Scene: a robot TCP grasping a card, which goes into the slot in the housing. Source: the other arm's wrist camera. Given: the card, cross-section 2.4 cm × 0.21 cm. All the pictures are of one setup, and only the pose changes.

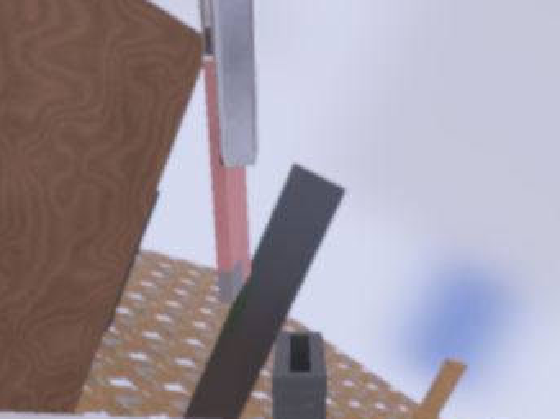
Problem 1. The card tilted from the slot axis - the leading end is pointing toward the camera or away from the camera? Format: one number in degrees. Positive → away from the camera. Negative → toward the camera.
2

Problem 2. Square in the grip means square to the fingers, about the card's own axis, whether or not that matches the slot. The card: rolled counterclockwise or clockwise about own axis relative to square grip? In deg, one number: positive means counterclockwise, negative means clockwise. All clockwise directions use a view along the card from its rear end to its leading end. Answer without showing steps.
-11

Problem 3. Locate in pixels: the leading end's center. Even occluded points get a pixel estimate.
(236, 286)

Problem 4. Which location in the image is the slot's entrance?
(299, 351)

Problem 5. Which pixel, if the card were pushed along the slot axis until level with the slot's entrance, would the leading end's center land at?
(238, 352)

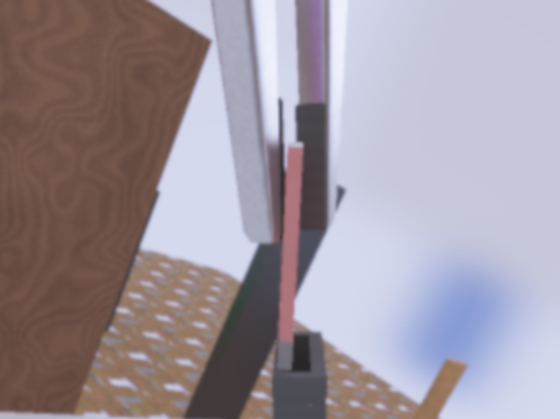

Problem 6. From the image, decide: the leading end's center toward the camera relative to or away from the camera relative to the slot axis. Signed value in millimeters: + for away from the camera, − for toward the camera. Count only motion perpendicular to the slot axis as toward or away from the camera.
-0.7

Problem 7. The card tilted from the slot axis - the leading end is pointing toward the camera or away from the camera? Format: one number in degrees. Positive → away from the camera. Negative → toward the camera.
0

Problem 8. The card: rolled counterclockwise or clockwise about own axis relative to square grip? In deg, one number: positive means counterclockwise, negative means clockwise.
25

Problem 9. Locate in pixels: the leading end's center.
(284, 351)

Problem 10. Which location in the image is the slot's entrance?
(299, 351)

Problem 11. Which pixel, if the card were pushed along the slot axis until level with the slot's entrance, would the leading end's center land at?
(284, 352)

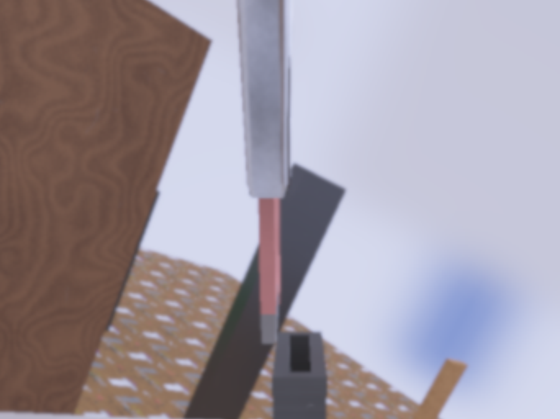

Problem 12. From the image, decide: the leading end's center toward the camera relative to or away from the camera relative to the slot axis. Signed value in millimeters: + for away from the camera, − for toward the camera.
-3.3

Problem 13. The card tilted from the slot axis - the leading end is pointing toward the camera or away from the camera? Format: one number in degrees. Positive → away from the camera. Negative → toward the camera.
10

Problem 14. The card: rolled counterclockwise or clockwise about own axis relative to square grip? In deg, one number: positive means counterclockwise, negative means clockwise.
0

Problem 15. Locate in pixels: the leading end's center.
(271, 313)

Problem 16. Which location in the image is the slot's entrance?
(299, 351)

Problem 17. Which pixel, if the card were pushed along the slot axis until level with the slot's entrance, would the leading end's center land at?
(272, 356)
